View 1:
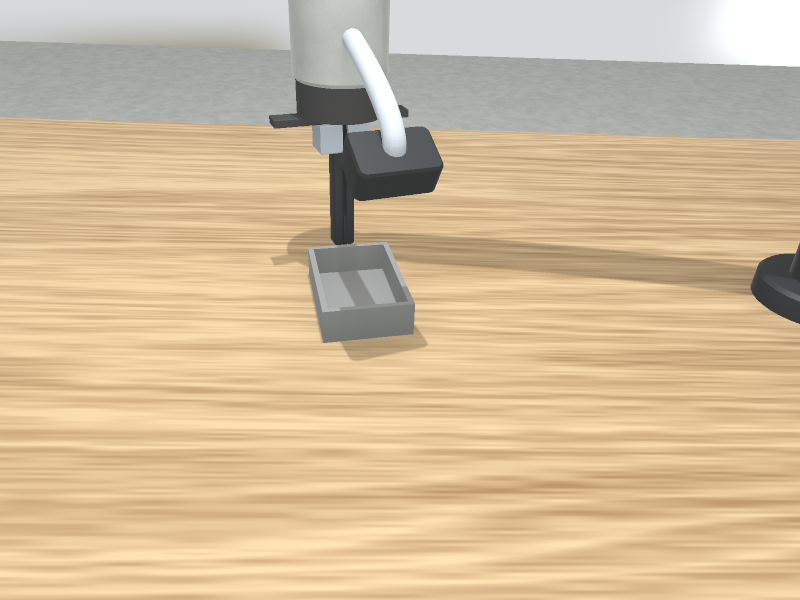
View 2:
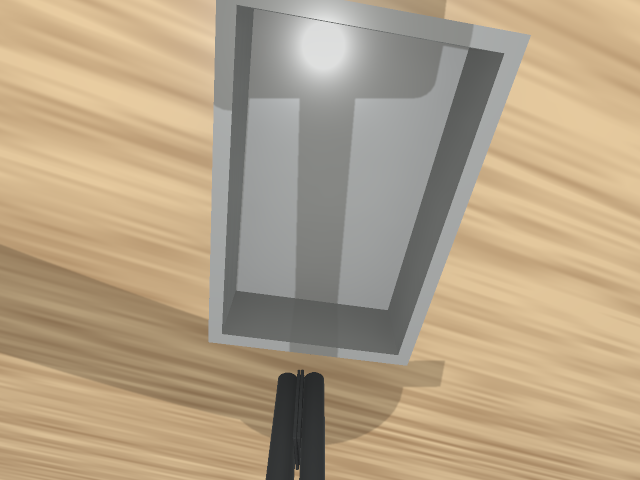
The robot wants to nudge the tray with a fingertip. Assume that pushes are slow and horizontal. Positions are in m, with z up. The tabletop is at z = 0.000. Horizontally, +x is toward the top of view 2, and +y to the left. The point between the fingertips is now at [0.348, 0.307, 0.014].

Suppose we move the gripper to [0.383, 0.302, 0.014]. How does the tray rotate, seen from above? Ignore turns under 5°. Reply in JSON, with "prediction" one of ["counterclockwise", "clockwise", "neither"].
{"prediction": "neither"}
